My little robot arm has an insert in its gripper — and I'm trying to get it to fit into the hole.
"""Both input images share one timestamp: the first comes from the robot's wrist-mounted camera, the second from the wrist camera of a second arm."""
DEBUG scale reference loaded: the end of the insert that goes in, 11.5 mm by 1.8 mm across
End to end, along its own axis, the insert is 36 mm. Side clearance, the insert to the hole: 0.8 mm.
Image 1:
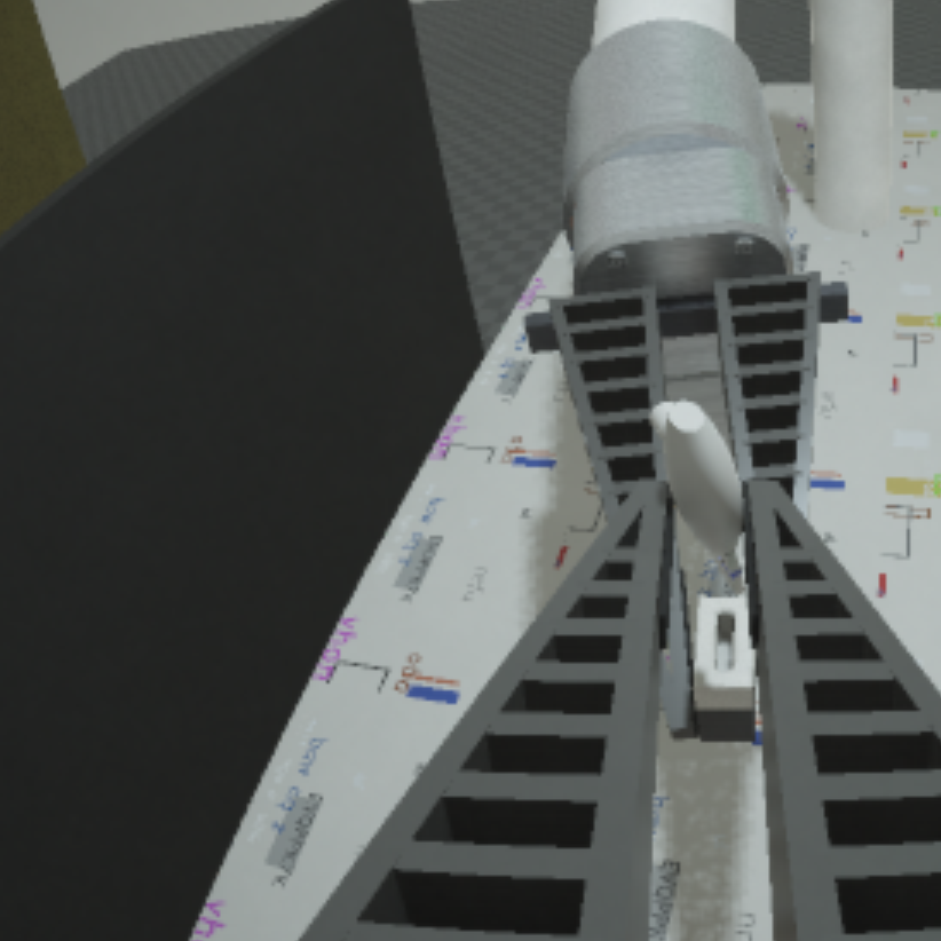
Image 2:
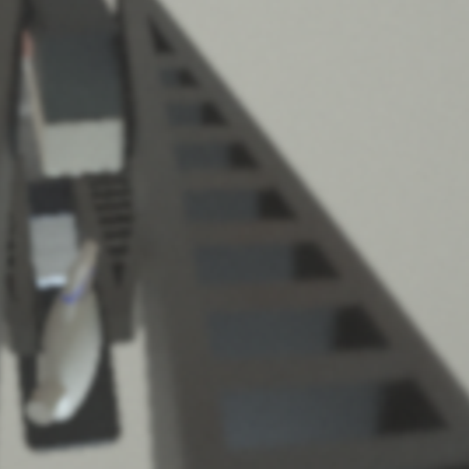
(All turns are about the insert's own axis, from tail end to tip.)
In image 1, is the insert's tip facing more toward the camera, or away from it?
away
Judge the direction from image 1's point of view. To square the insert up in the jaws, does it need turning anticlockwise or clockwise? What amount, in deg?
24° clockwise
